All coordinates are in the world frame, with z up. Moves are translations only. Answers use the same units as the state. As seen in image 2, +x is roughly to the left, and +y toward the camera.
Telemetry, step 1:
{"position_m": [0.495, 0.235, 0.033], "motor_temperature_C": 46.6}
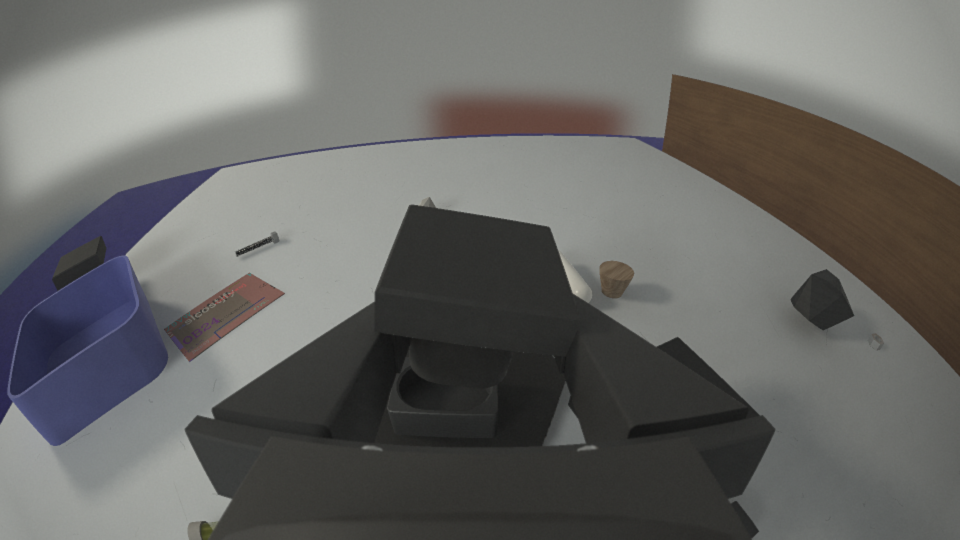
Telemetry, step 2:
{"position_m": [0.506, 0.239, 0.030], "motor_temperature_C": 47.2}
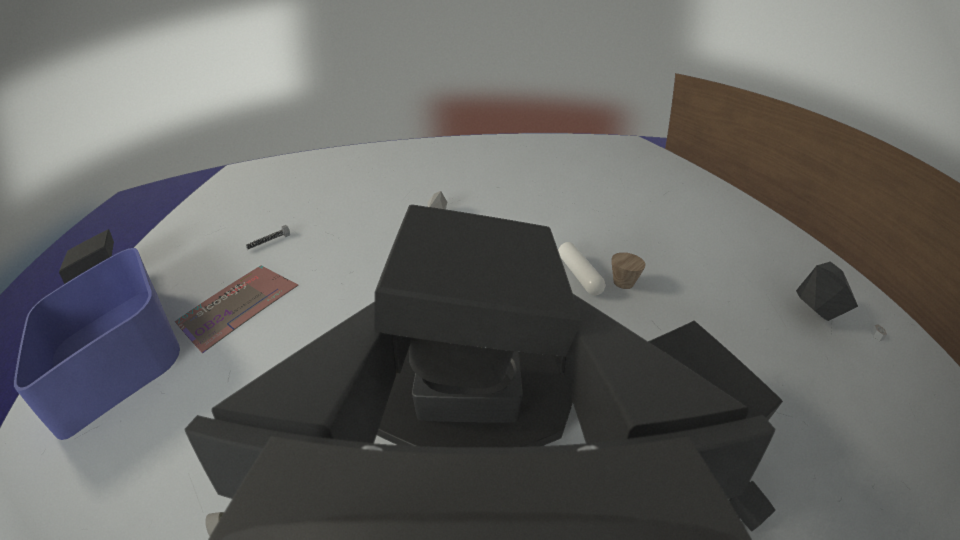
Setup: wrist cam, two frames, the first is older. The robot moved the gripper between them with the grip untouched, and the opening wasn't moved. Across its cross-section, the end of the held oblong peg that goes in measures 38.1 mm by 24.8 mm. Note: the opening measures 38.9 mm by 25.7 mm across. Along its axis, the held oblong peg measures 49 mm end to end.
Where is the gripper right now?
[0.506, 0.239, 0.030]

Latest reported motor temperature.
47.2 C

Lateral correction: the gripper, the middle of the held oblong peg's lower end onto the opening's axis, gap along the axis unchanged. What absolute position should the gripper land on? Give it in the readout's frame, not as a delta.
[0.502, 0.231, 0.030]
